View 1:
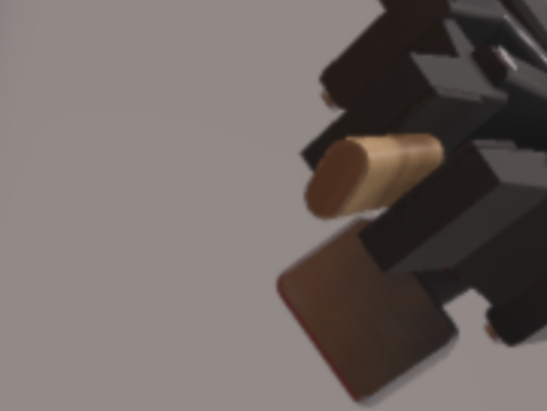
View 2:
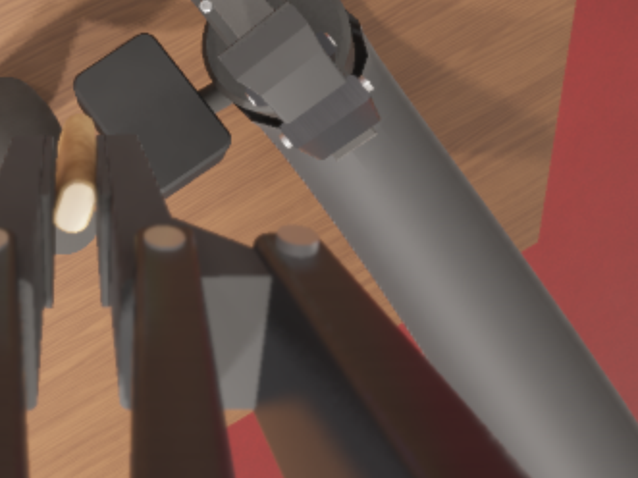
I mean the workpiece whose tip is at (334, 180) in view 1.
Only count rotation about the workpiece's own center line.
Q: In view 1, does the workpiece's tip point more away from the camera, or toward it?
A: Toward
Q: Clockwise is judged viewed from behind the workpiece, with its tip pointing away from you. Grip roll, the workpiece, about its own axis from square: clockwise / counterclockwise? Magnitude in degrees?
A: 17 degrees clockwise
